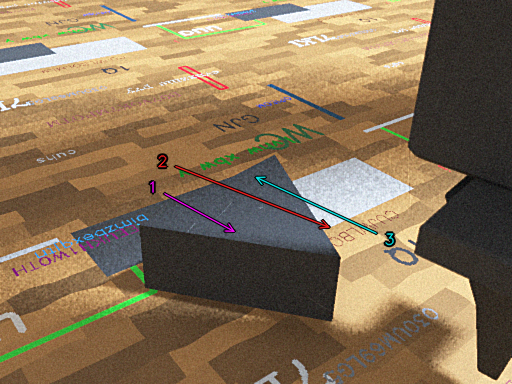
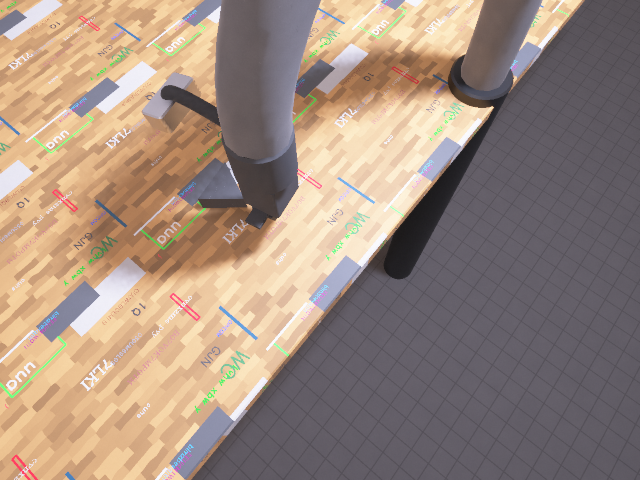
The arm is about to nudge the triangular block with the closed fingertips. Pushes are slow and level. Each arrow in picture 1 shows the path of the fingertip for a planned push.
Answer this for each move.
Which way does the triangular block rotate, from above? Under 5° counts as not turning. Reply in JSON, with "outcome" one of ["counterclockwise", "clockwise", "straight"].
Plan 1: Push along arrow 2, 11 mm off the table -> {"outcome": "clockwise"}
